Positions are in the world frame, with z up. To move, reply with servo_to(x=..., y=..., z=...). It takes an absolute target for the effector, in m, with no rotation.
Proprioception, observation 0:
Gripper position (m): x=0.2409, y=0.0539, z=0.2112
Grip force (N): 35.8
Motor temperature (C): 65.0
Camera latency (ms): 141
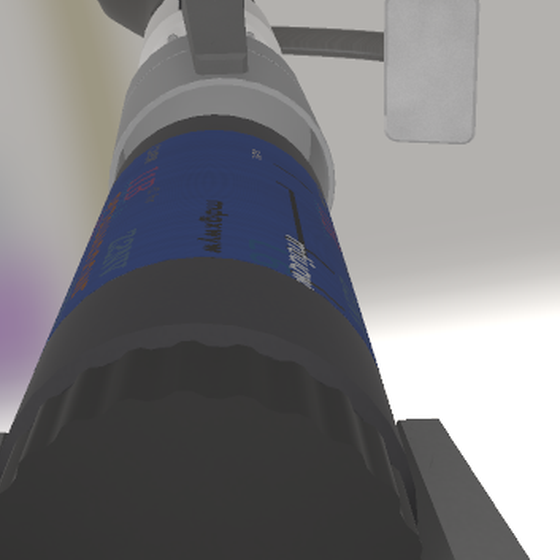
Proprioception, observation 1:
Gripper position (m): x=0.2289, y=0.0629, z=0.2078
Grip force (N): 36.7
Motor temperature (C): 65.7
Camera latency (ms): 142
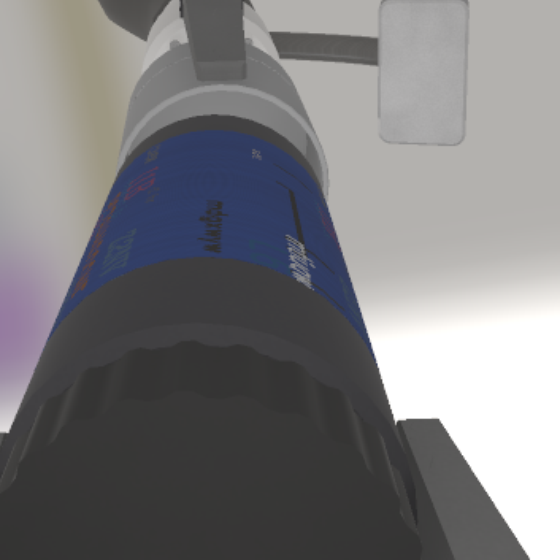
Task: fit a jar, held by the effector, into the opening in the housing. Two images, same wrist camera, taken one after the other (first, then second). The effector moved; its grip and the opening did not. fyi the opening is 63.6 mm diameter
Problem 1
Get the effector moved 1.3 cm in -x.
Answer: servo_to(x=0.2159, y=0.0629, z=0.2078)

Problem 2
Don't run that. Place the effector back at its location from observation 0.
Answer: servo_to(x=0.2409, y=0.0539, z=0.2112)
